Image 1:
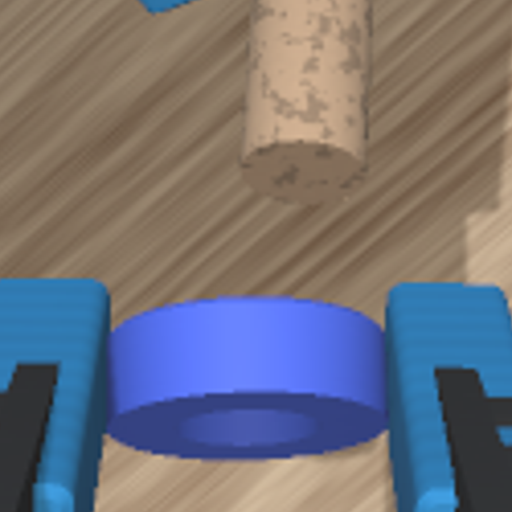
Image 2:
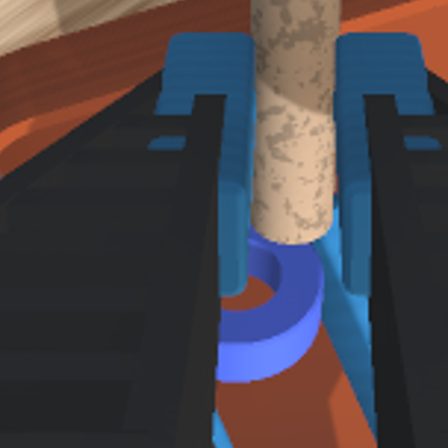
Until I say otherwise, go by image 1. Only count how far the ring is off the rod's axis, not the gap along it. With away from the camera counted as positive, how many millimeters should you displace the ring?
-4.1 mm

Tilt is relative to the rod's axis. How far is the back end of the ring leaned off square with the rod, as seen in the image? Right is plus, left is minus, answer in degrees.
5°

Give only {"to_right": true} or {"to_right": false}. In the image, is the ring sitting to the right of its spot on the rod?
{"to_right": false}

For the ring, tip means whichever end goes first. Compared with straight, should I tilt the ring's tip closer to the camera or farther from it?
Farther from the camera.

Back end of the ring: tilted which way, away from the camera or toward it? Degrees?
Away from the camera, 9°

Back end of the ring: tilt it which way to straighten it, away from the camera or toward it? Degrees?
Toward the camera, 9°
